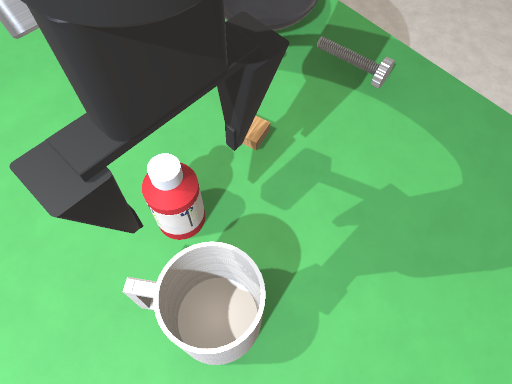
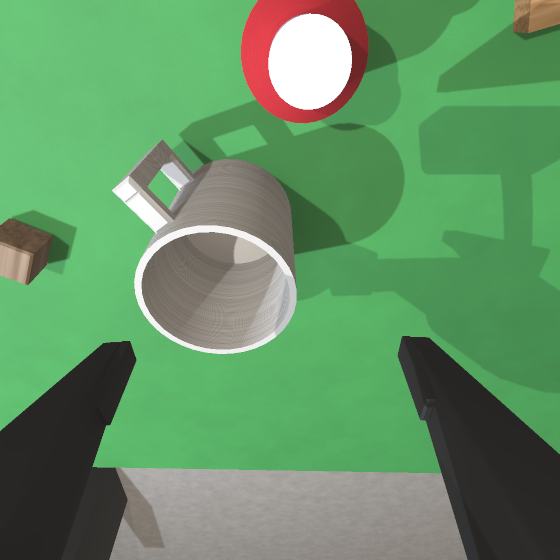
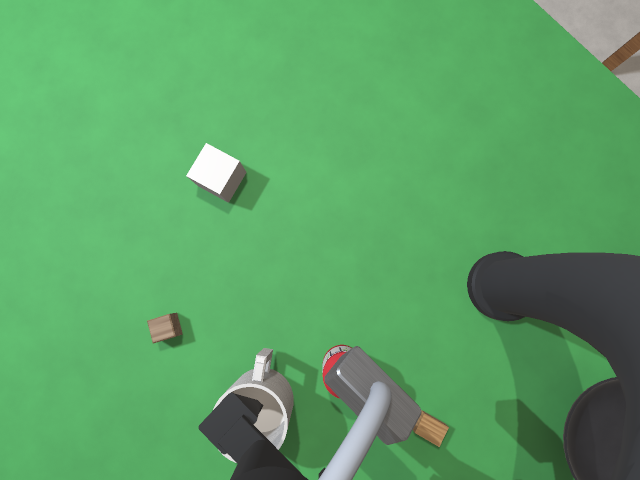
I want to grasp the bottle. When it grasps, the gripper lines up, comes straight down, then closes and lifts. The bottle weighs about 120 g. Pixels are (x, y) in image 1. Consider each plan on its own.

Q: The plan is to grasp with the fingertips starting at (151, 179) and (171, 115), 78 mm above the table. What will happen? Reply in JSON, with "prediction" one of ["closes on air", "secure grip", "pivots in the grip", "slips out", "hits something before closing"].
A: {"prediction": "hits something before closing"}

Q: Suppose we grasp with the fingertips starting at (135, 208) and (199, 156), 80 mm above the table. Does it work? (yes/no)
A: yes

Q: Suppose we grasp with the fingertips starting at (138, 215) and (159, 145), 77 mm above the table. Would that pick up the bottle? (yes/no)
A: no

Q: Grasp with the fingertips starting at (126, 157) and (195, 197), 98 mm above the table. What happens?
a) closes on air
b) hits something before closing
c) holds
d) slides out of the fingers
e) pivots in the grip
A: c

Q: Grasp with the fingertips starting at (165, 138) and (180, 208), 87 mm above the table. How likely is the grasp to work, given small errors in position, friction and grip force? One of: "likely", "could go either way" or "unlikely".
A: could go either way

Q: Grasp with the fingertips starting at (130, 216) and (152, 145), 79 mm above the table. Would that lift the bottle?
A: No.
